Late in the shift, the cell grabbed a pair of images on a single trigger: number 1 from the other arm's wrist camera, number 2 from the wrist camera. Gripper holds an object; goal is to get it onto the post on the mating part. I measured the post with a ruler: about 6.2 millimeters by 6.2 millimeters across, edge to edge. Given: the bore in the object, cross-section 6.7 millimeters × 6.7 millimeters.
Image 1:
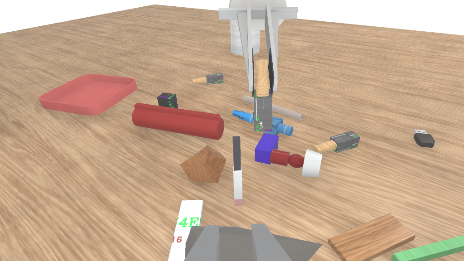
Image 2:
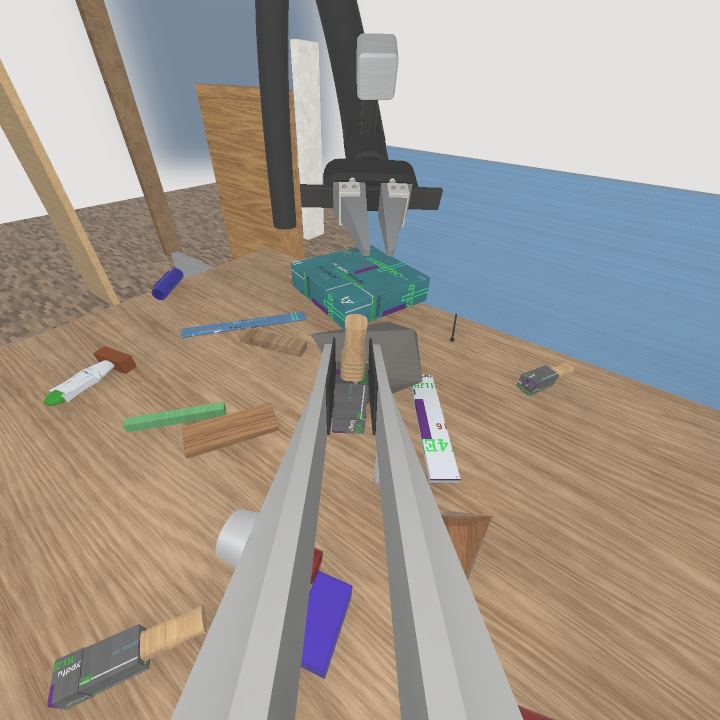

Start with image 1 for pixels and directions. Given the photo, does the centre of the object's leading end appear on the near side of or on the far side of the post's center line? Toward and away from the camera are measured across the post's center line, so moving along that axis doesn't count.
far side
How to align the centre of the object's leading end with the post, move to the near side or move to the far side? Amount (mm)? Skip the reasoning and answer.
12.8 mm to the near side
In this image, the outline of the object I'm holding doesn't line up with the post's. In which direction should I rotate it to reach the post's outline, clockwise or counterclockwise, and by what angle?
Counterclockwise, 5.7°.
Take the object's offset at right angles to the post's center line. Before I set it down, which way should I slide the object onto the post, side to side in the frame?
Left
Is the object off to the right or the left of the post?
It's off to the right.
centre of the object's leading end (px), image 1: [262, 126]
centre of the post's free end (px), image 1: [236, 138]
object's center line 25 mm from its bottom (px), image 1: [262, 101]
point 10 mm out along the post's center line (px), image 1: [236, 128]
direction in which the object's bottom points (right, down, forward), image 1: [0.08, 0.82, 0.56]
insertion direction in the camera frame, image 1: [0.04, 0.84, 0.54]
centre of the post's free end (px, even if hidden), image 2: [390, 408]
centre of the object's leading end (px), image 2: [348, 421]
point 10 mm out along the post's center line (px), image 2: [392, 395]
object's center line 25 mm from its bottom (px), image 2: [351, 384]
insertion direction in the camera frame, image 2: [-0.04, 0.76, 0.65]
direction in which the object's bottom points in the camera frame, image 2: [-0.08, 0.78, 0.63]
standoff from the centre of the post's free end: 4.0 mm
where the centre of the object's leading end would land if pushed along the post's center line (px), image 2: [348, 426]
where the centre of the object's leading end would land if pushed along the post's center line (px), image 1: [262, 130]
